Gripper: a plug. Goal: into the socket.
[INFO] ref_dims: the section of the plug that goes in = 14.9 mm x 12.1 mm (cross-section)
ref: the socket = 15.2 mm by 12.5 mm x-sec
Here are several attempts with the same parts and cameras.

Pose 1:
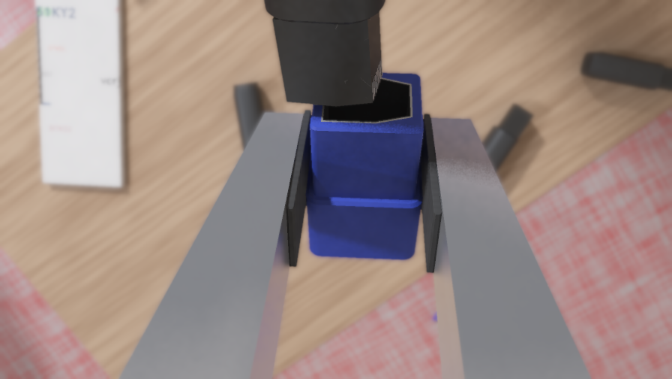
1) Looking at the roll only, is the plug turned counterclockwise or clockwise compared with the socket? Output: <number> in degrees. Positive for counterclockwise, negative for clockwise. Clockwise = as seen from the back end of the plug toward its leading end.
-11.1
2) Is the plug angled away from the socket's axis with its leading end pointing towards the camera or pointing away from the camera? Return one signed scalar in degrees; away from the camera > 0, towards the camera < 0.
-3.4
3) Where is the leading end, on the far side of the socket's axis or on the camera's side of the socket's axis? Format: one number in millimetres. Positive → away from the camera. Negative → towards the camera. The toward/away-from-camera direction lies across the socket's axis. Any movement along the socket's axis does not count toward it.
0
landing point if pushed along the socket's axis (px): (336, 98)
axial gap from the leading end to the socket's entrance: 3 mm

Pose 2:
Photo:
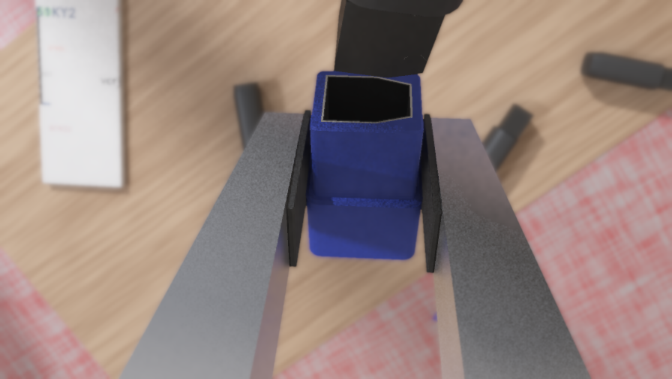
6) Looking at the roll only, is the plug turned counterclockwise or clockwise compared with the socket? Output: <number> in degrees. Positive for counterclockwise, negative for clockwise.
0.1
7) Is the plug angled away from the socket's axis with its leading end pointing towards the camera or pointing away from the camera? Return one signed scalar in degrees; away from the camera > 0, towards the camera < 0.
15.4
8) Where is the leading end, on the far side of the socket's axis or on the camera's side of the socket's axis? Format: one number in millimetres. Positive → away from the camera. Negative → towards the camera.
1
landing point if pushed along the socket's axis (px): (377, 97)
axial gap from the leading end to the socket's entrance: 10 mm

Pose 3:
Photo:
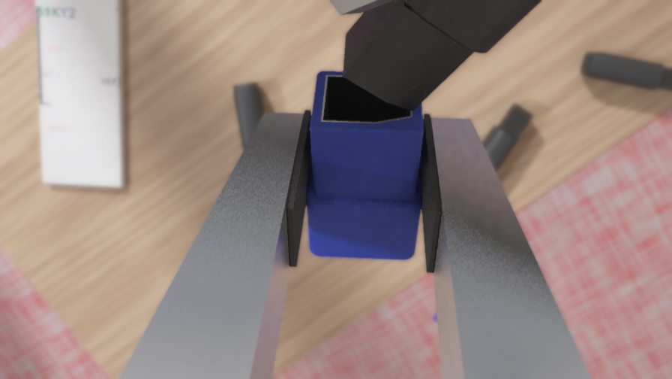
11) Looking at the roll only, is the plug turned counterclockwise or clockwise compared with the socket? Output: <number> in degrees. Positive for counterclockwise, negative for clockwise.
0.4
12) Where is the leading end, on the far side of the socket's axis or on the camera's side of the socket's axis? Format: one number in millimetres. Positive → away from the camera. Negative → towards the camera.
0
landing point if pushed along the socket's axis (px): (376, 99)
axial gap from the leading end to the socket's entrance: 5 mm

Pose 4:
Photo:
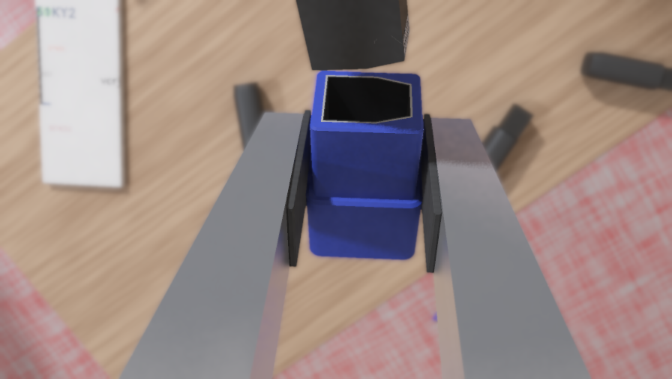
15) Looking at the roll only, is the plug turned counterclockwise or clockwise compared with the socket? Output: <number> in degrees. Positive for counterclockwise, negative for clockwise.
-6.7
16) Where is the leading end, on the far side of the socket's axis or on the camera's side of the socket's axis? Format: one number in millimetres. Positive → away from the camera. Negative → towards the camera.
-1
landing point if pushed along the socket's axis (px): (361, 103)
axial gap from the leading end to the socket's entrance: 12 mm

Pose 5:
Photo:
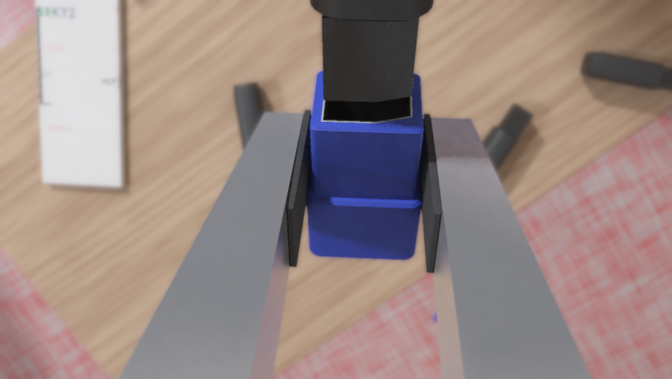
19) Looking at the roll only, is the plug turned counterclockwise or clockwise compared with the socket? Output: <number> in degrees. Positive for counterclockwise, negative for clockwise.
0.0
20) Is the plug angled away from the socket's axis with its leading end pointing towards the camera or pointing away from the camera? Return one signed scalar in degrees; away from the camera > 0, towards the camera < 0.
0.0
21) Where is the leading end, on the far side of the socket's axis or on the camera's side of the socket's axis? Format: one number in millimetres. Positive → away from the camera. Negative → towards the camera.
0
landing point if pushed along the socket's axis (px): (367, 99)
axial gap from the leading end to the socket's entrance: 4 mm

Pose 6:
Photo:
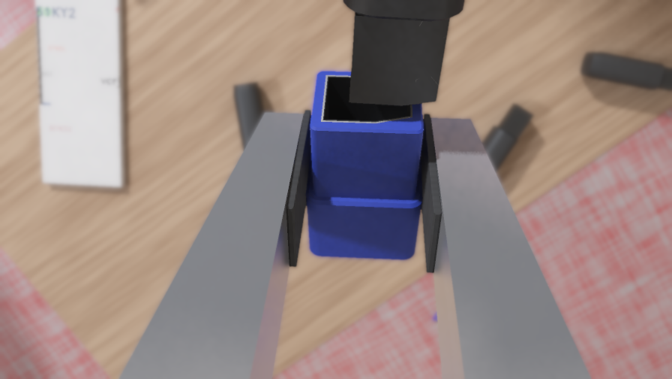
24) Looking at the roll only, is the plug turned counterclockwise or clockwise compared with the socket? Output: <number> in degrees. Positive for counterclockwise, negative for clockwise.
0.0
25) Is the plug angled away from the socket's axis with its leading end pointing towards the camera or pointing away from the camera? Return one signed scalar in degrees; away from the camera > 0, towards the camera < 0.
-5.6
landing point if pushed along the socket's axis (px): (391, 99)
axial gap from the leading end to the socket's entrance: 3 mm

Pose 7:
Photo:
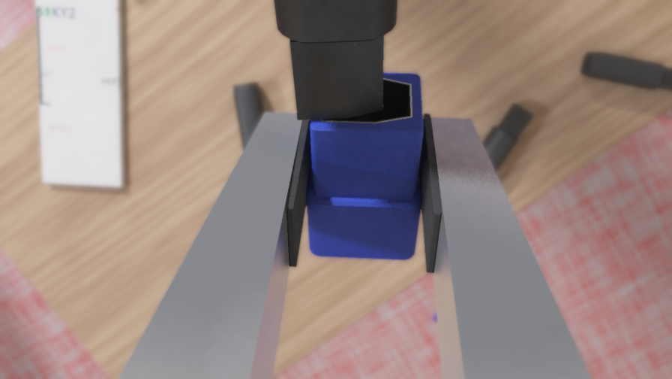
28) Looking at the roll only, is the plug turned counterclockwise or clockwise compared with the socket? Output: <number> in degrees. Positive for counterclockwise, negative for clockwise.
4.6
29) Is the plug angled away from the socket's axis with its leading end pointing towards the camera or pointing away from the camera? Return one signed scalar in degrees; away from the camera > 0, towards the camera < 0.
0.0
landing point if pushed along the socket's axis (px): (339, 98)
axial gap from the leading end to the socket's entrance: 0 mm

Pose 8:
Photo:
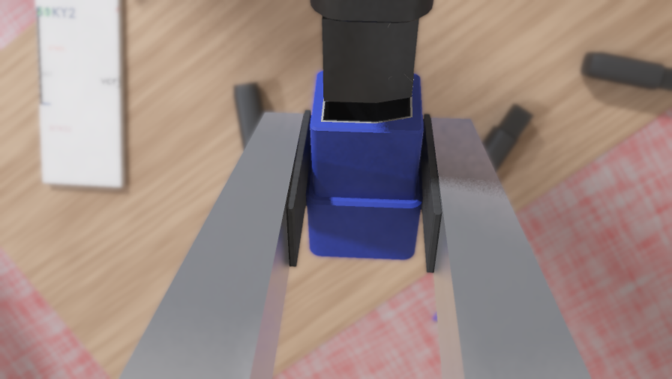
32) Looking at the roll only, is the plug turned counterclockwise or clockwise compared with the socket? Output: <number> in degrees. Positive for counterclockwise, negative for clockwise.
0.0
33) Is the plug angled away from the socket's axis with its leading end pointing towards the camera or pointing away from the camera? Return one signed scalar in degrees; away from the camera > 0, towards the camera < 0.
0.0
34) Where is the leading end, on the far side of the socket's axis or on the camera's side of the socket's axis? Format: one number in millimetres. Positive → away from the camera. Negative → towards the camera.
0
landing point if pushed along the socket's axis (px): (367, 99)
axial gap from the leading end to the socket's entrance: 4 mm
